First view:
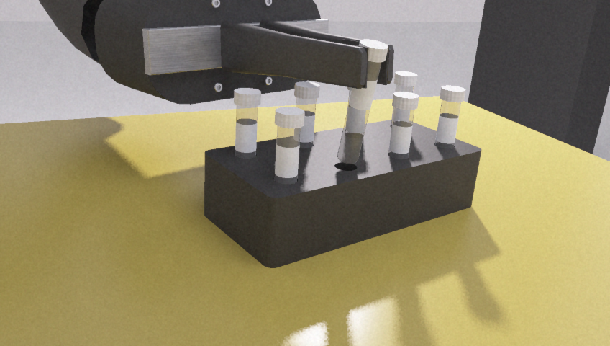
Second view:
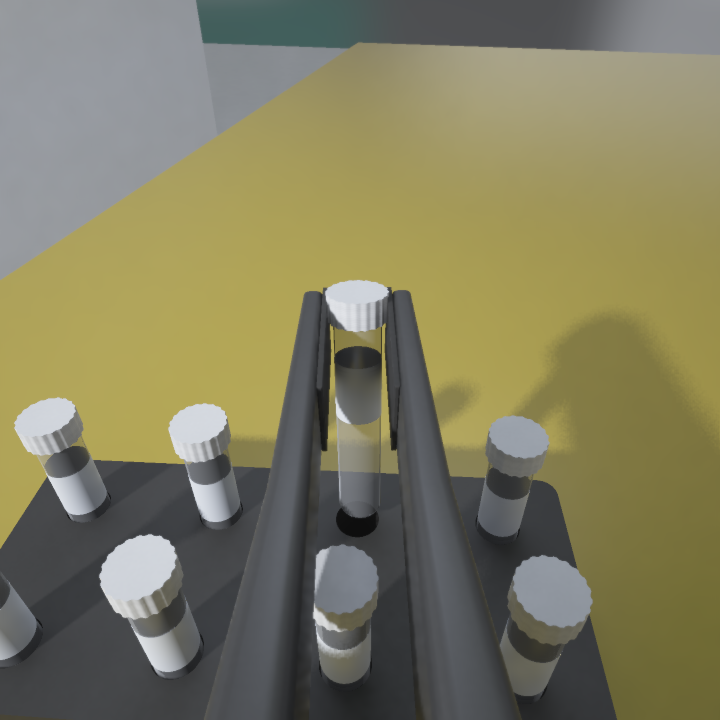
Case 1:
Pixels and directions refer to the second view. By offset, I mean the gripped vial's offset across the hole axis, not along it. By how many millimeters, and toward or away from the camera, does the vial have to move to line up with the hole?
1.1 mm toward the camera.
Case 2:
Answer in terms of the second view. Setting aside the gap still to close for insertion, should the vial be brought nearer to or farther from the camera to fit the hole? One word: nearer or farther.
nearer
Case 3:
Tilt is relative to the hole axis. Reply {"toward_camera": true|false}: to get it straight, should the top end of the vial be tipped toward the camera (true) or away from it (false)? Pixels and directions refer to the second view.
{"toward_camera": true}
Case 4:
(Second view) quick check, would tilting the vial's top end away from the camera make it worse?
yes
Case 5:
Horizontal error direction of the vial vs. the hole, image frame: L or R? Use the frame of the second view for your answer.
R
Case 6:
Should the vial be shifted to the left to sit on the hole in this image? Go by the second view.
Yes
